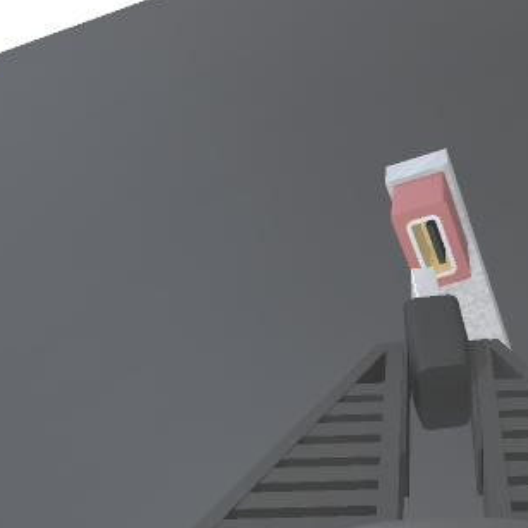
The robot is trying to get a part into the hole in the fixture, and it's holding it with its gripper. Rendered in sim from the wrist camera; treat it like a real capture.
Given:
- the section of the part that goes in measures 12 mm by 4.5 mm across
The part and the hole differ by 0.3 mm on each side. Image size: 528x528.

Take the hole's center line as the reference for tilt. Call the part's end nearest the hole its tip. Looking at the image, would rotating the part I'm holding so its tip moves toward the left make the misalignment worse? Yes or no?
Yes
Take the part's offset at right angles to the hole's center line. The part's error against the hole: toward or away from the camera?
Away
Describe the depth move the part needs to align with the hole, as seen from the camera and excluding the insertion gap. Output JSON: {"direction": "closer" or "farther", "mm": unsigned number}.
{"direction": "closer", "mm": 3.0}
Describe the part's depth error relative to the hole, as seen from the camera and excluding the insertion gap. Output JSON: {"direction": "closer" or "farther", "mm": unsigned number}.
{"direction": "farther", "mm": 3.0}
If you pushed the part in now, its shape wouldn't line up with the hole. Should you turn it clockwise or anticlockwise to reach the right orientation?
Turn it anticlockwise.
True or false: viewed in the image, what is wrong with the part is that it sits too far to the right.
False
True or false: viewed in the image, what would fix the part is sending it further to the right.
True
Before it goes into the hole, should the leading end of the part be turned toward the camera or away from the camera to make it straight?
away
